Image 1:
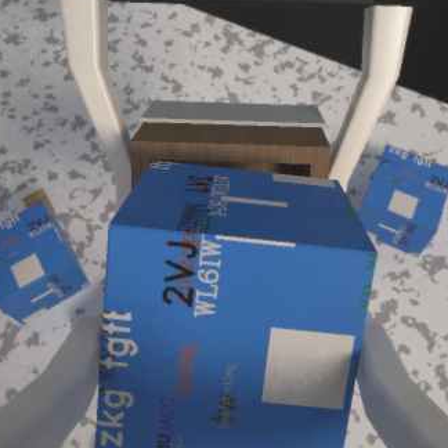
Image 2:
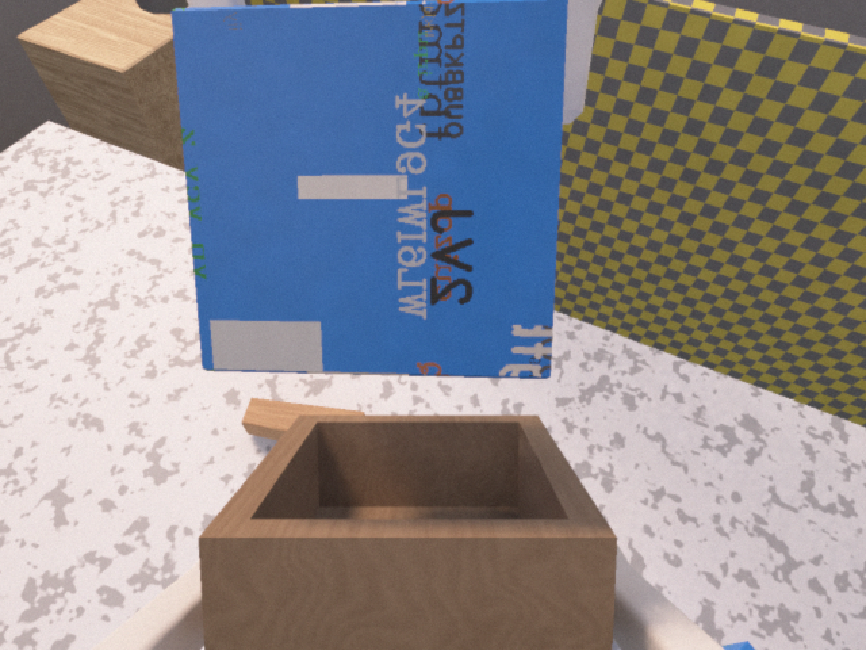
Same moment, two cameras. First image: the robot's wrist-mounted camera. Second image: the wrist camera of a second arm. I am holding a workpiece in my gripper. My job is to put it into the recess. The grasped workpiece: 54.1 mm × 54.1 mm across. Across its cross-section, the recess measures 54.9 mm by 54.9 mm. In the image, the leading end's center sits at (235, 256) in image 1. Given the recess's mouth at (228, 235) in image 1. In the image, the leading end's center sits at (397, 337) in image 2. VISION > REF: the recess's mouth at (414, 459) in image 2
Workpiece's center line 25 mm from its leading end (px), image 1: (233, 296)
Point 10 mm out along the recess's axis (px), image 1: (227, 248)
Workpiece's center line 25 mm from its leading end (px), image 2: (395, 210)
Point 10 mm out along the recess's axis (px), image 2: (414, 415)
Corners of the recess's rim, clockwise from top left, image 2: (316, 421), (519, 421), (568, 519), (249, 519)
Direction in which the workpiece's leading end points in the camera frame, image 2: [0.00, 0.98, 0.20]
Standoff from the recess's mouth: 29 mm
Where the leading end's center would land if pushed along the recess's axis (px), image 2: (398, 472)
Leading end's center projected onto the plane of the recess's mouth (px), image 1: (237, 216)

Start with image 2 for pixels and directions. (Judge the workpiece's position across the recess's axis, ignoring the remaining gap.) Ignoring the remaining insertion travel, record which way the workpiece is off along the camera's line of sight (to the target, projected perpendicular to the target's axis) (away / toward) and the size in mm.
Toward, 7 mm

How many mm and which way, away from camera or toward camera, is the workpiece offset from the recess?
7 mm toward the camera.

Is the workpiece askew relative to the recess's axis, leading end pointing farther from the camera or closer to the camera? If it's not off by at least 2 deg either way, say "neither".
Farther

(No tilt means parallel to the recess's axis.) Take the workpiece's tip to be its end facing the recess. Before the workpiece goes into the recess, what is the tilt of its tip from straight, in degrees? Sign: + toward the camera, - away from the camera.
-4°

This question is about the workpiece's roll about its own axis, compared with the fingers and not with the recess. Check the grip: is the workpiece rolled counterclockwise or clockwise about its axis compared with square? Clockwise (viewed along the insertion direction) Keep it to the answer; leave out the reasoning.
Clockwise

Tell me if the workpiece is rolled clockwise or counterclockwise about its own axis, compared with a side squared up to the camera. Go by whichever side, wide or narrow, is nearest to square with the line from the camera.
Clockwise

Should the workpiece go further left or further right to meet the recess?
right
